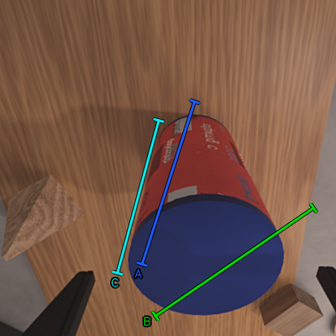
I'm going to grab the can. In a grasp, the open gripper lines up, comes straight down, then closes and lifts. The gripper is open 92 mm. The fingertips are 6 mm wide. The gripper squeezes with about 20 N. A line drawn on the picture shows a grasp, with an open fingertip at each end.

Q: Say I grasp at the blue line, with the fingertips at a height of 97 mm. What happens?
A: A finger catches its edge, and pushes it aside.
